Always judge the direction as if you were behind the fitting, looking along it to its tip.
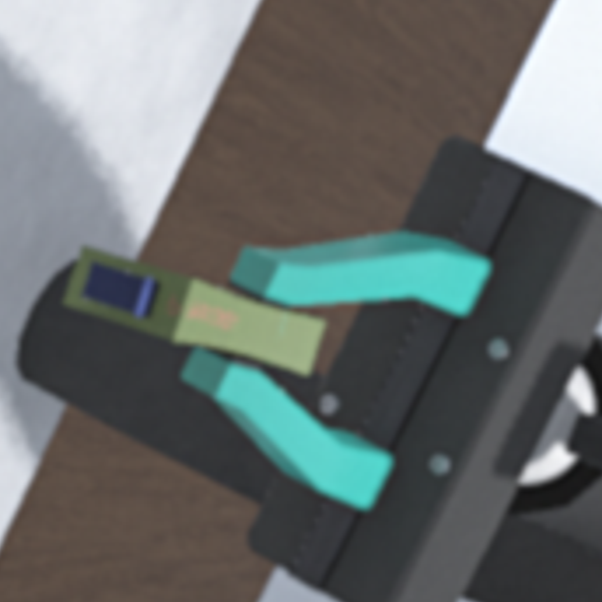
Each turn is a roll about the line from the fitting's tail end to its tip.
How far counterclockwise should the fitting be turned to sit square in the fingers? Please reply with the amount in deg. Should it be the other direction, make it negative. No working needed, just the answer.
9
